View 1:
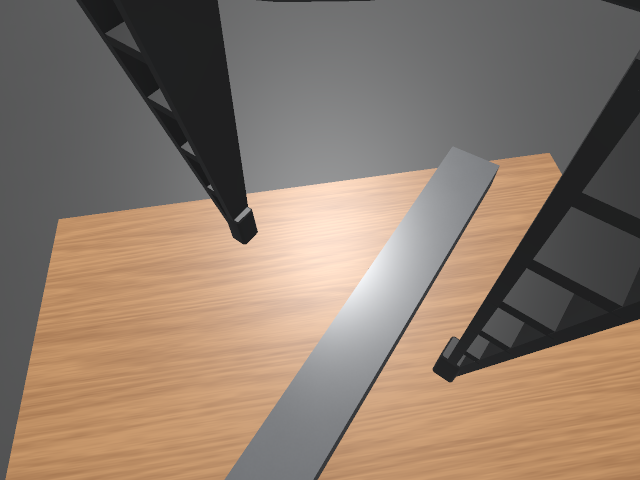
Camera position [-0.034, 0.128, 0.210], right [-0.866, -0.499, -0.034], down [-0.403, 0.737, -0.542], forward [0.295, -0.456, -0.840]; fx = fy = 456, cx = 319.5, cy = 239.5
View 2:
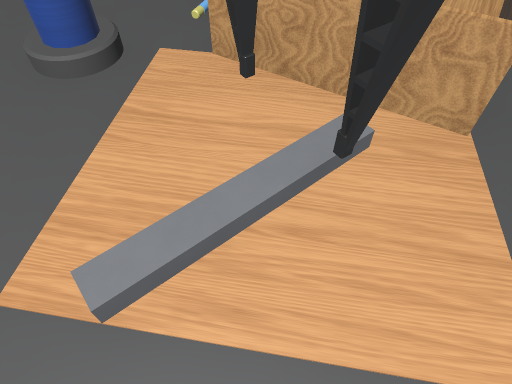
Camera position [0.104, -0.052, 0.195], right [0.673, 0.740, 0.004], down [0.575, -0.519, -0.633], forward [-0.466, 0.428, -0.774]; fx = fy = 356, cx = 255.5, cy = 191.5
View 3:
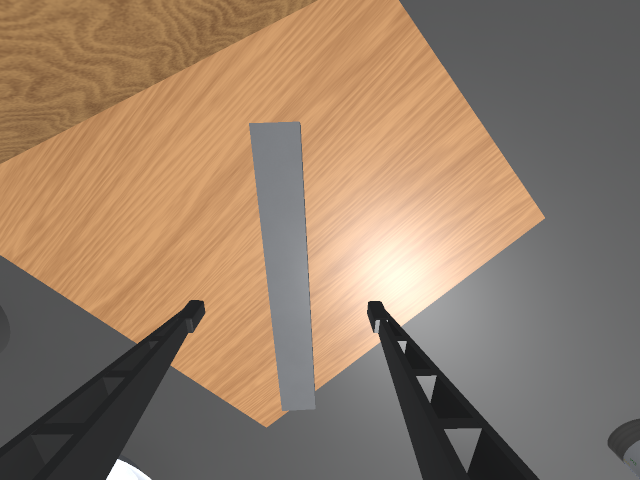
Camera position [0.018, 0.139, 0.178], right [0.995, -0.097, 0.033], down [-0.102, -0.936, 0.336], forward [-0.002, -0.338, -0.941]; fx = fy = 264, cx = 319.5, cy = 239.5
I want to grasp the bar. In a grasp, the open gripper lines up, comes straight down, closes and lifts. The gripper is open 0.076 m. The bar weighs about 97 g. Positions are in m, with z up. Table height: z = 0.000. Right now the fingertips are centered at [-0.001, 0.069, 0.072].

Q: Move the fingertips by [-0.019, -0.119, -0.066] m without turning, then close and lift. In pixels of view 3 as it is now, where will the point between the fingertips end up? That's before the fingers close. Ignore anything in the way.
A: [290, 382]

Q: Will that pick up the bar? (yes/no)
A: yes
